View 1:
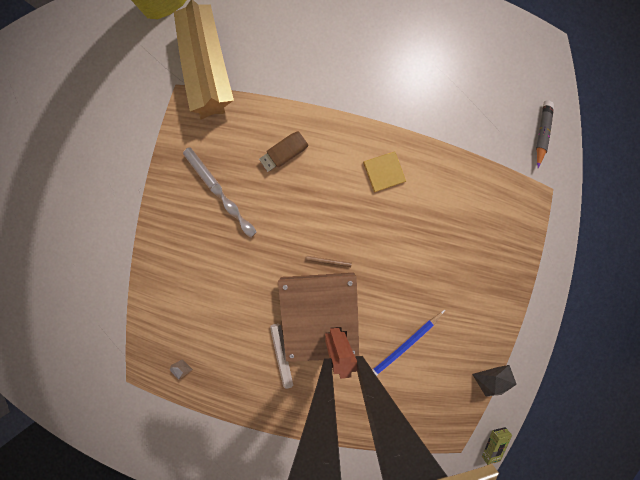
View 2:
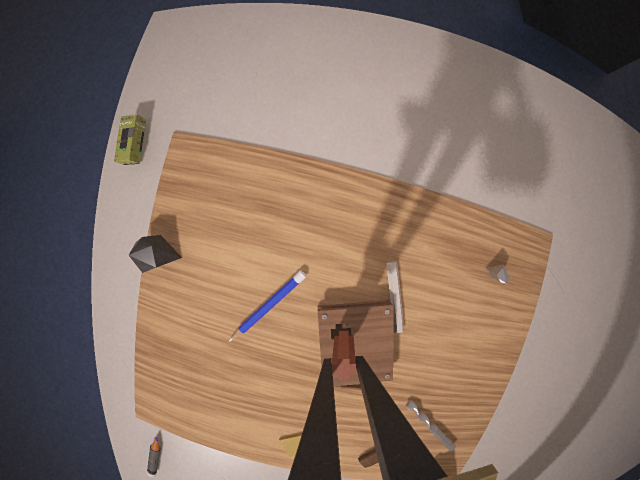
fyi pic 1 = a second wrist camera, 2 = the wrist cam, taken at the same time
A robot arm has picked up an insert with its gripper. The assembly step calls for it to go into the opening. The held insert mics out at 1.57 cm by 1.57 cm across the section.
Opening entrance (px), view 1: (336, 336)
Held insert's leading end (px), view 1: (334, 336)
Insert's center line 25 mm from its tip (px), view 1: (339, 349)
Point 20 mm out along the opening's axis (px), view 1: (337, 346)
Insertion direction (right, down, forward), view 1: [0.00, -0.06, 1.00]
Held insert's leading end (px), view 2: (344, 339)
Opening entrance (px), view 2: (341, 333)
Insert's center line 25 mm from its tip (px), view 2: (344, 351)
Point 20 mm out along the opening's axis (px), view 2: (343, 342)
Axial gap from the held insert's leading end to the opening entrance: 7 mm
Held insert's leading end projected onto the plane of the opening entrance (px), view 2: (343, 336)
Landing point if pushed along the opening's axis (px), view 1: (334, 333)
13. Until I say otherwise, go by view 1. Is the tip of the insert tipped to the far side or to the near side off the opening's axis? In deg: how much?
Near side, 1°
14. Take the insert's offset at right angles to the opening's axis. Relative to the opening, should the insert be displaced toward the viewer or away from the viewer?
Away from the viewer
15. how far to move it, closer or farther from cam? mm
farther, 3 mm
